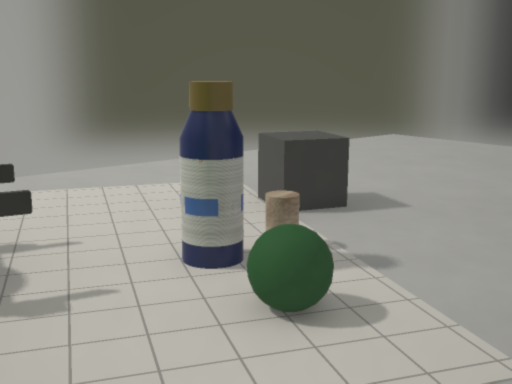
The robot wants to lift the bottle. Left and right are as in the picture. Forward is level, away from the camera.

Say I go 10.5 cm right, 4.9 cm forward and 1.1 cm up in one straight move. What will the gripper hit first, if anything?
The bottle
